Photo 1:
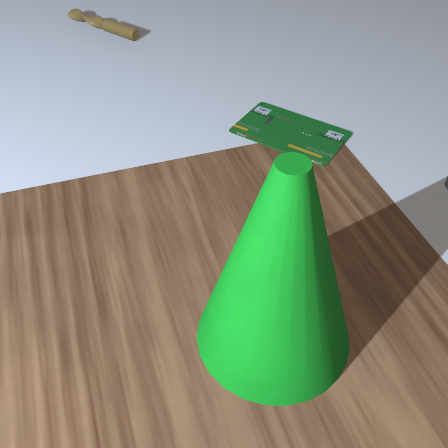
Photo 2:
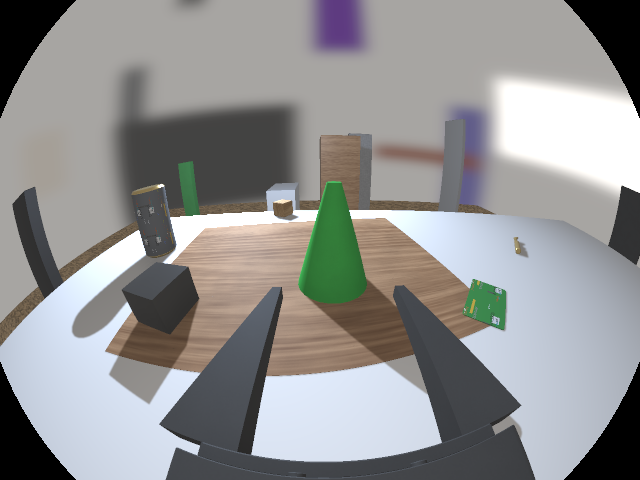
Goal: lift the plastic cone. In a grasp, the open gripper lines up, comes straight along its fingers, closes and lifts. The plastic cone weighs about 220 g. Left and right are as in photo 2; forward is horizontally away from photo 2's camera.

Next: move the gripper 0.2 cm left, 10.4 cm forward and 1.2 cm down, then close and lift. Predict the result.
It's held firmly, and lifts cleanly.
